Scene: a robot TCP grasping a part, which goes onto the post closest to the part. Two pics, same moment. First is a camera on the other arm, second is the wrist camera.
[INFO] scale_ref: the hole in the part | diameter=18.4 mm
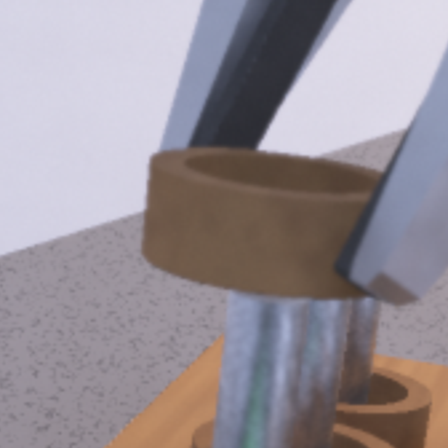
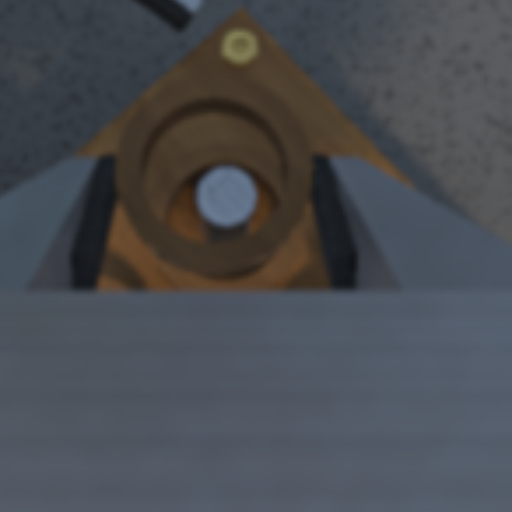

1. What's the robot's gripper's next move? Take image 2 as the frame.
It's lined up and straight, so slide it straight on.
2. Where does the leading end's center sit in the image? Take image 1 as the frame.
(271, 267)
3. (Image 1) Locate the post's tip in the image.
(270, 293)
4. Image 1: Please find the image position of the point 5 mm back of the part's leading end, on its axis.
(278, 213)
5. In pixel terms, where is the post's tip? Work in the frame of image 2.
(226, 196)
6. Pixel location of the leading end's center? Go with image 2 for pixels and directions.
(213, 181)
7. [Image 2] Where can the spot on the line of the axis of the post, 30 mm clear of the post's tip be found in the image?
(229, 152)
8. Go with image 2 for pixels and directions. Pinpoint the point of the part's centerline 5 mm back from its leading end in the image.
(213, 174)
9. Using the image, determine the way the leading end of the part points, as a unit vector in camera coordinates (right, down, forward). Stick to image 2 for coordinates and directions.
[0.00, 0.18, 0.98]
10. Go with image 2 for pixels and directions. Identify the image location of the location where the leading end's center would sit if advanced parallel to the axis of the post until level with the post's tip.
(213, 185)
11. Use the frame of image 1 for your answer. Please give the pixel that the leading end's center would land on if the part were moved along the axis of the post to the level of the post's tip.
(268, 298)
